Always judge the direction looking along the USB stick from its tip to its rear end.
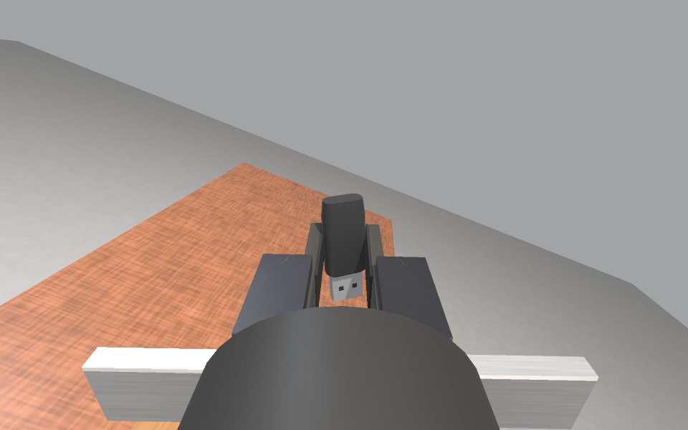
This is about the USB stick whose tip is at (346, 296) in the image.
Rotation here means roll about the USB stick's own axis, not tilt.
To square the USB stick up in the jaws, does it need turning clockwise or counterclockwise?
counterclockwise
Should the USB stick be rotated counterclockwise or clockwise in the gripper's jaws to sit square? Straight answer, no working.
counterclockwise
